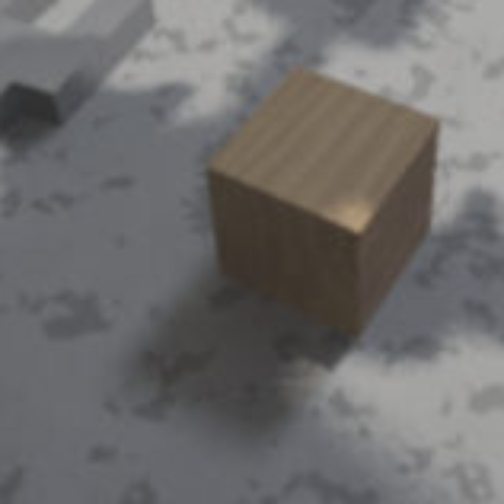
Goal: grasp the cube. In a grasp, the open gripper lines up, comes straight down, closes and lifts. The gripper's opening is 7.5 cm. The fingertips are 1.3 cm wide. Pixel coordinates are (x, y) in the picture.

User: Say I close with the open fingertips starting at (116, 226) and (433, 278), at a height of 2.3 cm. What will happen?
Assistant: It slips out as the fingers close.
